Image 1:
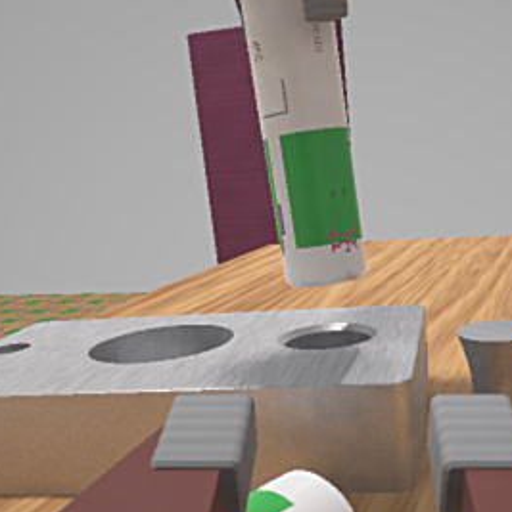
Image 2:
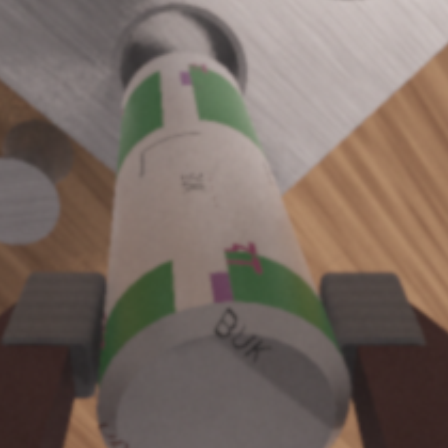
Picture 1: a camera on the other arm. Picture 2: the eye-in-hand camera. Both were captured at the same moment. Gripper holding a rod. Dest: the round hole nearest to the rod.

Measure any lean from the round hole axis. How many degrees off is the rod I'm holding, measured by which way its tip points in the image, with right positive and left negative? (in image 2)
-4.4°

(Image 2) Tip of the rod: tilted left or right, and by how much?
Left by 4.4°

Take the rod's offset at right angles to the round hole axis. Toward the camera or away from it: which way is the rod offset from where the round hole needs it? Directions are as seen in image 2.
Away

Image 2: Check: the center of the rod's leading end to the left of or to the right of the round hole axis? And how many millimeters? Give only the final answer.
2 mm right

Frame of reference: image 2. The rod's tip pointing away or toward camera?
away

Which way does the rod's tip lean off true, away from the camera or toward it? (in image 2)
Away
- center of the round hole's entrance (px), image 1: [327, 335]
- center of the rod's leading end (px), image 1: [327, 281]
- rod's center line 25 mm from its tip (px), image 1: [315, 198]
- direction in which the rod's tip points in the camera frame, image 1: [0.14, 0.96, 0.25]
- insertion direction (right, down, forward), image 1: [0.08, 0.95, 0.31]
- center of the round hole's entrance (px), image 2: [179, 74]
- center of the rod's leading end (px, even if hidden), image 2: [182, 109]
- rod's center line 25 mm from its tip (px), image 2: [189, 153]
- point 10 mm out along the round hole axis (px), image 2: [177, 88]
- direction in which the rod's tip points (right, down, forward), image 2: [-0.08, -0.49, 0.87]
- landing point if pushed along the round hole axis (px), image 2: [185, 86]
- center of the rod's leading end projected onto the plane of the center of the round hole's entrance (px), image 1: [331, 333]

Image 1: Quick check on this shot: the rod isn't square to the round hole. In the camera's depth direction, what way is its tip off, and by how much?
Toward the camera, 3.4°

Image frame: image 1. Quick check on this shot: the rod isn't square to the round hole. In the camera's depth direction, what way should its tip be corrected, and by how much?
Away from the camera, 3.4°
